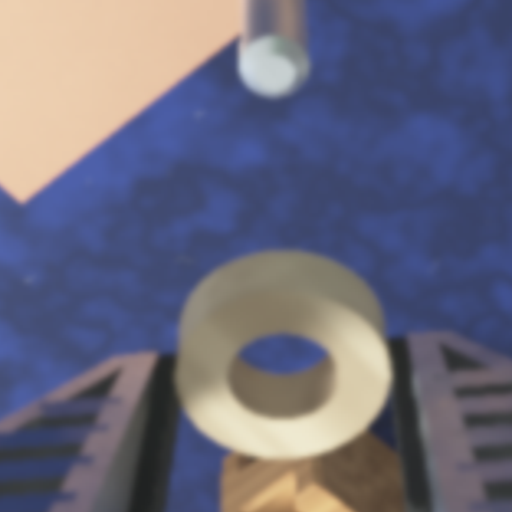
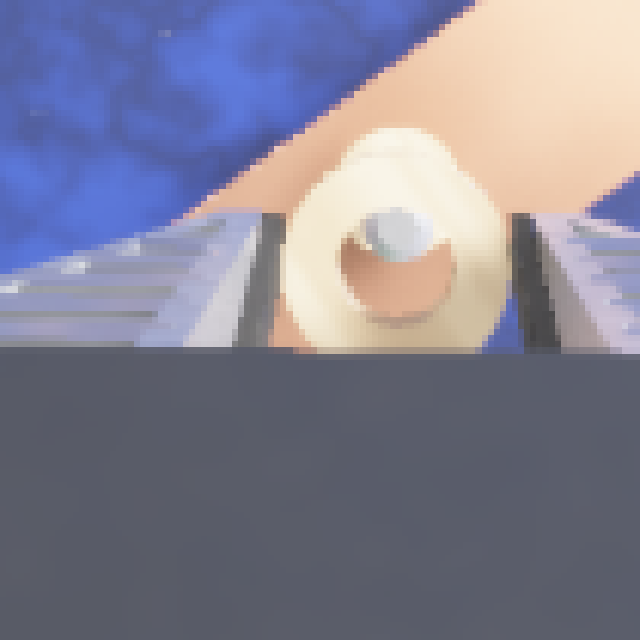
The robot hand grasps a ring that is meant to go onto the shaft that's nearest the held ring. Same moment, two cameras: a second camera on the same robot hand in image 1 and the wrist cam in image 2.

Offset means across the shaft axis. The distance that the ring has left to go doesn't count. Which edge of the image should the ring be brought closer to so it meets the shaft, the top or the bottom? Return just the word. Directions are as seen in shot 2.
bottom
